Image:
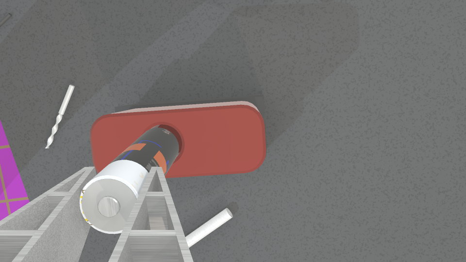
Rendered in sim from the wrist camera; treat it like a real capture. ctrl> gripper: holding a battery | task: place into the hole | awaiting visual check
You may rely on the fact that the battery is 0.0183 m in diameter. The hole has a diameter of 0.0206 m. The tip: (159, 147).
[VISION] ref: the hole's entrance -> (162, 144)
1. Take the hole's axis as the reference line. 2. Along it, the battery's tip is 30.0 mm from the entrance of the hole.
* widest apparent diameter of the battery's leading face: 41 px
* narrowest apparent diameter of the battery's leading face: 38 px
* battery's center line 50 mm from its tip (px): (125, 187)
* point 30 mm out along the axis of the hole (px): (148, 153)
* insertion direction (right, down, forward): [0.03, -0.12, 0.99]
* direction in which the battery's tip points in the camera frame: [0.03, -0.22, 0.97]
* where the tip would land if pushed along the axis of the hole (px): (171, 138)
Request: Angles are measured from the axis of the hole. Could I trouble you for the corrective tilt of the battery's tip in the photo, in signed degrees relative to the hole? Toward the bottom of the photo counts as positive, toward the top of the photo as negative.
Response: +6.2°
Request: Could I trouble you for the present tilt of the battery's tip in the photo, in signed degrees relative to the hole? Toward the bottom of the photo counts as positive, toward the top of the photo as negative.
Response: -6.2°
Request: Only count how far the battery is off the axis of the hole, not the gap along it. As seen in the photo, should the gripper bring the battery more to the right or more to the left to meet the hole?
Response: It should bring it more to the left.
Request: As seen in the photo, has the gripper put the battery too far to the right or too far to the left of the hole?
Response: It has put it too far to the right.
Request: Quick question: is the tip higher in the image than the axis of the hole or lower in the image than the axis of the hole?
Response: higher
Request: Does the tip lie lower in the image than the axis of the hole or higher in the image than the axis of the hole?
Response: higher
